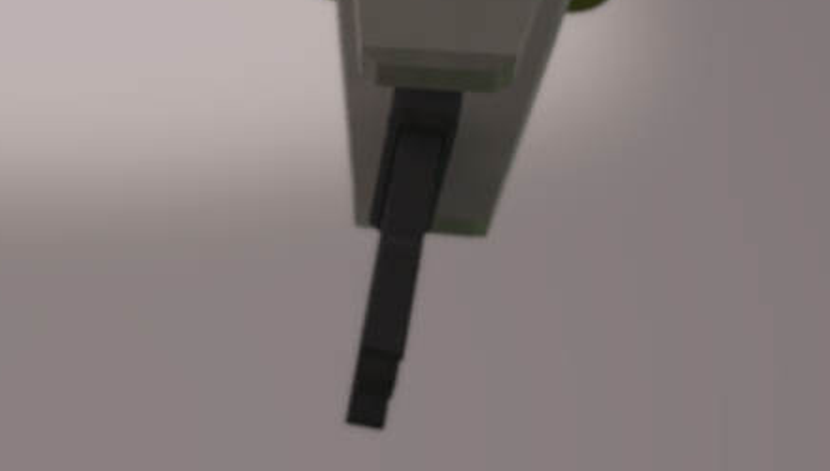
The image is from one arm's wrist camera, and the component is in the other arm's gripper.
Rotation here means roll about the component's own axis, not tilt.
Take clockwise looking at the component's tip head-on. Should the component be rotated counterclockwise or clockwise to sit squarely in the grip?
Counterclockwise

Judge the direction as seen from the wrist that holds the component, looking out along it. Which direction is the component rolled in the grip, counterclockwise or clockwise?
Counterclockwise

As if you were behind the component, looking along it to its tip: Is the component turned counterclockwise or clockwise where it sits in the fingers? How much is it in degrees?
Counterclockwise, 5°

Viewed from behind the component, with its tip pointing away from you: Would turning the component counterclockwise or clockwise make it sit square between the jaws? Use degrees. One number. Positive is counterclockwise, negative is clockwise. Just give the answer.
-5
